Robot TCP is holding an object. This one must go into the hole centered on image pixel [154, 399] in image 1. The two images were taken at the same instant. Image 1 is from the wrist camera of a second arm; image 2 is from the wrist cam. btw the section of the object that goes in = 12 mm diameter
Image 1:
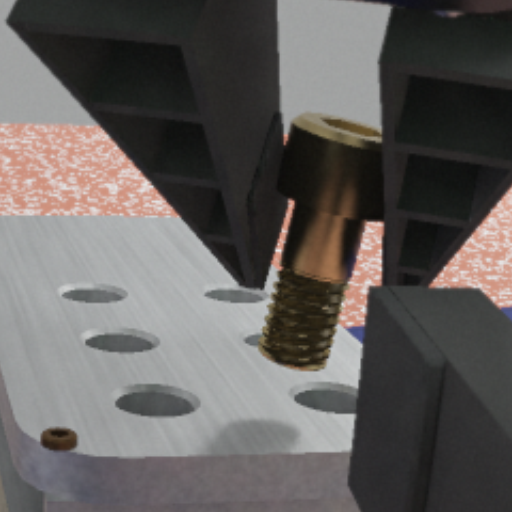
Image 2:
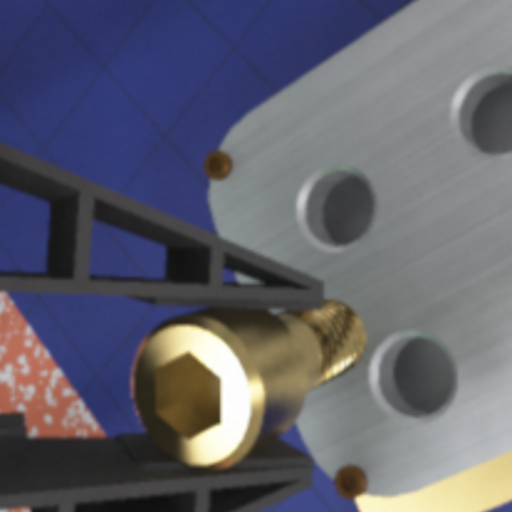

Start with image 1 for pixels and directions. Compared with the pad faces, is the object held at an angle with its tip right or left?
Left
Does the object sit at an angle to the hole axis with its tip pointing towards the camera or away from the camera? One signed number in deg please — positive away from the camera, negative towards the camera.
+2
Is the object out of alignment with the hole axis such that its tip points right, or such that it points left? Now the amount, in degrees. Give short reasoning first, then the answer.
Tip at (291, 357)
30 mm back along its center line: (339, 178)
If it were straight, that would be at (309, 172)
The difference has a component of 29.6 px right
At about 6.49 px/mm, that's 29.6 / 6.49 = 4.6 mm
Its tail end leans asin(4.6 / 30) = 9° that way, so its tip points left
Answer: Left, 9 degrees
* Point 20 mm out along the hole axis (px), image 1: (163, 281)
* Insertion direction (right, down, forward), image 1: [-0.04, 0.93, 0.36]
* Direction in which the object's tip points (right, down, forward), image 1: [-0.19, 0.90, 0.40]
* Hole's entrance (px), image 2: (335, 208)
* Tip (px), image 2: (332, 335)
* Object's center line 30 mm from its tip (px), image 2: (227, 379)
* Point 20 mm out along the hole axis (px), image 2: (277, 193)
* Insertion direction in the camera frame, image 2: [0.44, 0.07, 0.90]
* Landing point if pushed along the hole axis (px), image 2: (357, 334)
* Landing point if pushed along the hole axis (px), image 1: (285, 410)
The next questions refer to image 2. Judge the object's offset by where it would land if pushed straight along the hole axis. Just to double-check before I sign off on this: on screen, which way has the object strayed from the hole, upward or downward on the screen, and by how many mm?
Downward, 20.5 mm
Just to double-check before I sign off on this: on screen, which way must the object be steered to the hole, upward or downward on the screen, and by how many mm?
Upward, 20.5 mm
